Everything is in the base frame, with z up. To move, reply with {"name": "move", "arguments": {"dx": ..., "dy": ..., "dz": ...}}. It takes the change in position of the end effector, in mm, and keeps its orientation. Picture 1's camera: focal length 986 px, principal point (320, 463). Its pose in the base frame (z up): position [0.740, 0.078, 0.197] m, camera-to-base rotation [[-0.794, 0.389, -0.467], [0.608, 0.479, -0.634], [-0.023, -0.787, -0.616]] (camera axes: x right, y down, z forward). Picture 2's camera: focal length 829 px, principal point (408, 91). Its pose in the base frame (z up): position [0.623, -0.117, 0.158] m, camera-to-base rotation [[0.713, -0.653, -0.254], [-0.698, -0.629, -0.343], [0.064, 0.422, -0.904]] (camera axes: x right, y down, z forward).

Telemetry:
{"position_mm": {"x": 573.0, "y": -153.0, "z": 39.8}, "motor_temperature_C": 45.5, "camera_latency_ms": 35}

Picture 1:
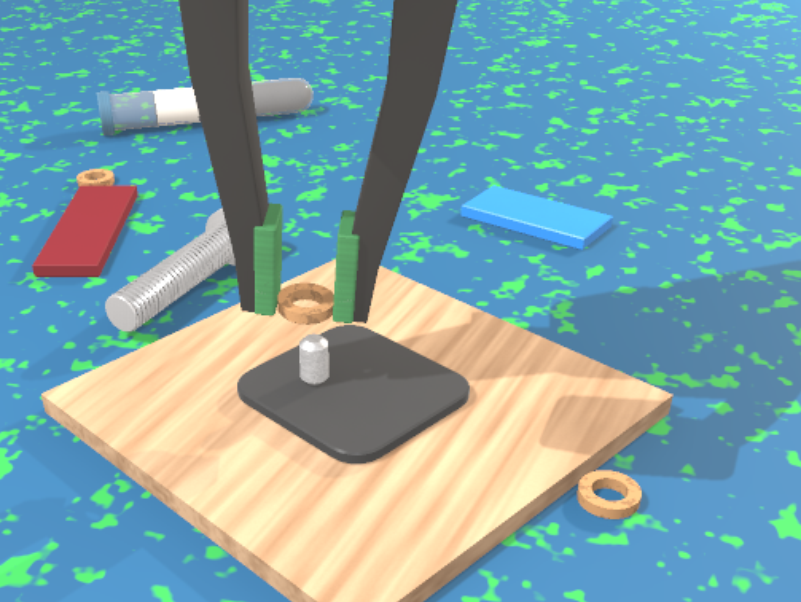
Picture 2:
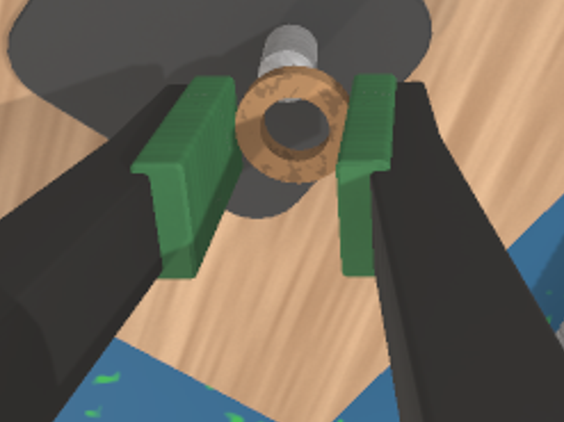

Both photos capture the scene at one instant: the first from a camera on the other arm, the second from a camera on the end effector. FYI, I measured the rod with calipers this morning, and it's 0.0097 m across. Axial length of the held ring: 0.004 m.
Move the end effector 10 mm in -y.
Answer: {"name": "move", "arguments": {"dx": 0.0, "dy": -10.0, "dz": 0.0}}
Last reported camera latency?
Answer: 35 ms
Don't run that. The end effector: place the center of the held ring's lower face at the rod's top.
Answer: {"name": "move", "arguments": {"dx": 0.0, "dy": 3.5, "dz": -9.5}}
